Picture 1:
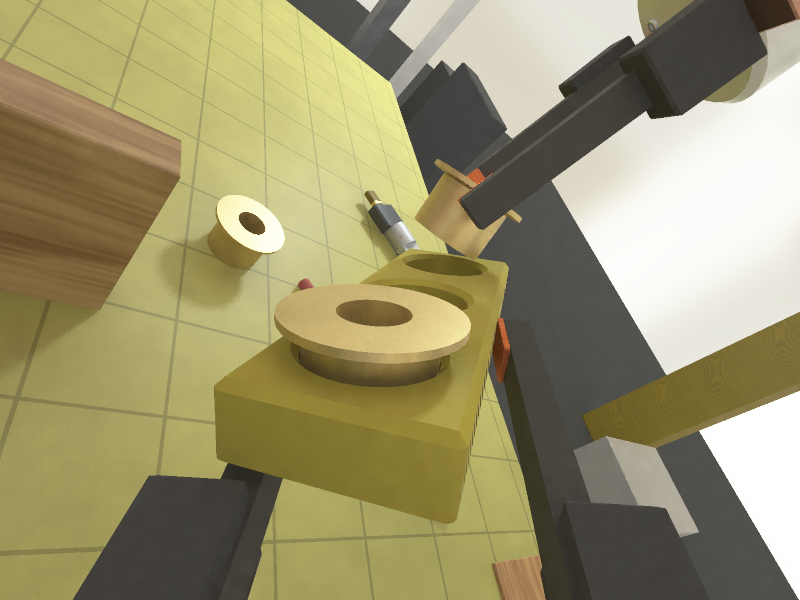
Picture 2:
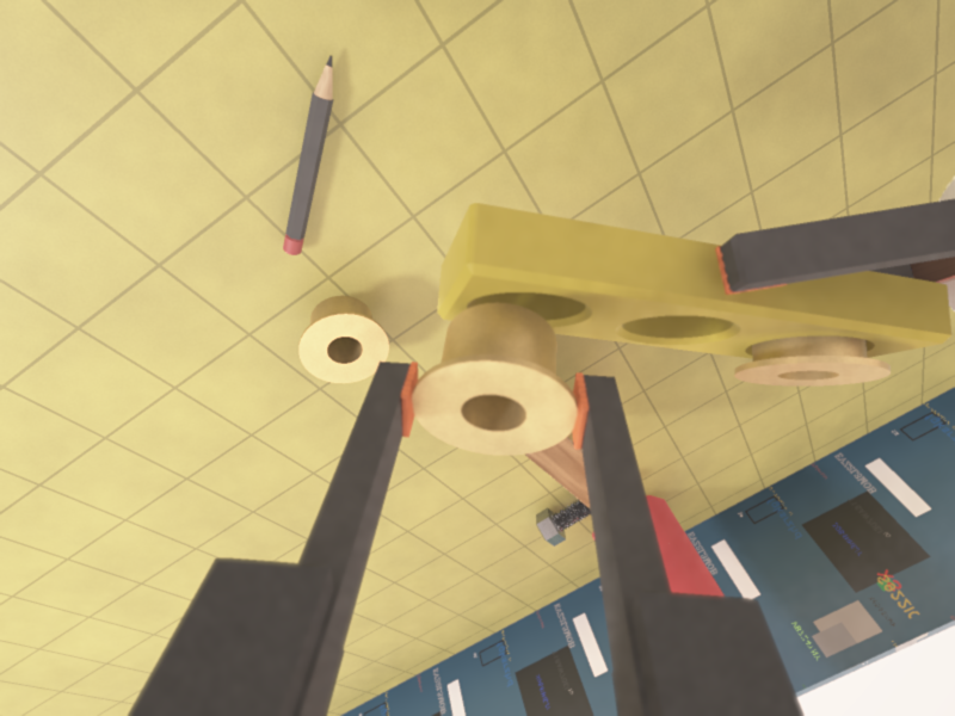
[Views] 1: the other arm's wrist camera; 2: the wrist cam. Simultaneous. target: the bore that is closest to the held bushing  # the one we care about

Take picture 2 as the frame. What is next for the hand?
Swing the held bushing's rear end 28° away from the camera, pivoting on its leading end. Move the held bushing 7.5 mm right. Then slide it straight in.
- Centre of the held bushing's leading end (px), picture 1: (445, 238)
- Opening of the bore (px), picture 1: (444, 264)
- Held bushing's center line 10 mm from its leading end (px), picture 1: (458, 219)
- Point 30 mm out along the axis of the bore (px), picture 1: (454, 191)
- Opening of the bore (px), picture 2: (528, 311)
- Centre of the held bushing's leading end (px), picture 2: (500, 342)
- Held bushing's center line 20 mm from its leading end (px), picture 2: (495, 398)
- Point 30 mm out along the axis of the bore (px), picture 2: (523, 414)
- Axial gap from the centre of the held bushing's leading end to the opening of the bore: 9.5 mm
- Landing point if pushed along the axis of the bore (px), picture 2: (503, 310)
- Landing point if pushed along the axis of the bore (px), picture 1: (442, 259)
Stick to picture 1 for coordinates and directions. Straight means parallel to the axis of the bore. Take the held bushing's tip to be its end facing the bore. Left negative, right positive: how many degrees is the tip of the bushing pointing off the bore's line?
-28°
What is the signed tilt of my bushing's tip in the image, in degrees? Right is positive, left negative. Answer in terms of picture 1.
-28°
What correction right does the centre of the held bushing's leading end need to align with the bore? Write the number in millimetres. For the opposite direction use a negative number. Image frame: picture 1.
1.2
